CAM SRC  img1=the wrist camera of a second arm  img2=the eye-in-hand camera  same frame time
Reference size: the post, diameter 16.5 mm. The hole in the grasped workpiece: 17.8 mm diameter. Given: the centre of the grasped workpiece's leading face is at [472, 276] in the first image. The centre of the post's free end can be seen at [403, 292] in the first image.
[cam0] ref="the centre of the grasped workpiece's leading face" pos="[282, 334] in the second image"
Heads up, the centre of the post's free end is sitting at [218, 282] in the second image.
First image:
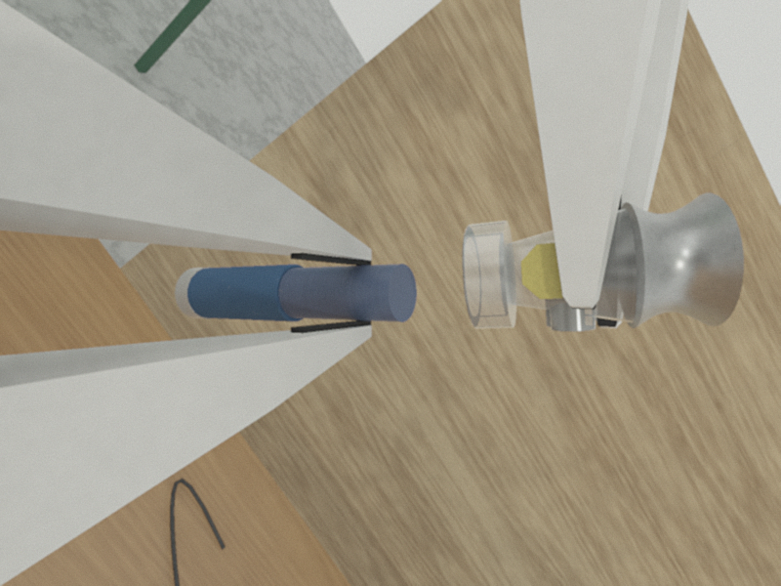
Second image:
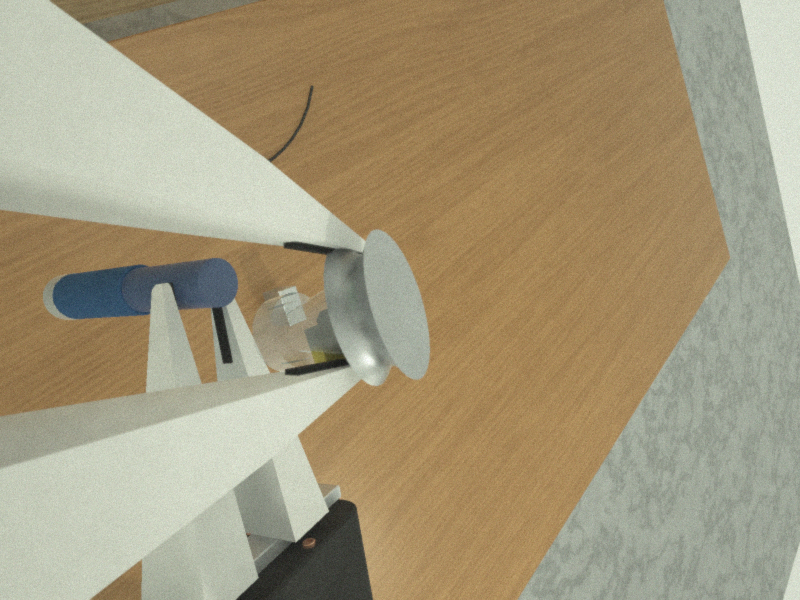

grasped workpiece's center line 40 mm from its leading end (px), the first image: [683, 261]
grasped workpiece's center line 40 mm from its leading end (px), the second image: [388, 307]
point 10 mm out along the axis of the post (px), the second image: [240, 280]
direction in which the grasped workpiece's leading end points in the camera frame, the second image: [-0.82, 0.22, 0.53]
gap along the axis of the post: 0.0273 m
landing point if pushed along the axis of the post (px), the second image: [219, 336]
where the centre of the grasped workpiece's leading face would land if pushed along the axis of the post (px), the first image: [369, 278]

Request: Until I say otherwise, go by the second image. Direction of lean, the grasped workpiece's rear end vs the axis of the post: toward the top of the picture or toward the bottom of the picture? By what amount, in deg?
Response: up, 10°

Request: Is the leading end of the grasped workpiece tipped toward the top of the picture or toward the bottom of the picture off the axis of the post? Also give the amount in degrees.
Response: down, 10°

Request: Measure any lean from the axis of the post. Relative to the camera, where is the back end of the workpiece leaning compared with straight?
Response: Toward the camera

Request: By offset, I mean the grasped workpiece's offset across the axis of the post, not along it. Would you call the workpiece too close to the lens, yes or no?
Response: Yes
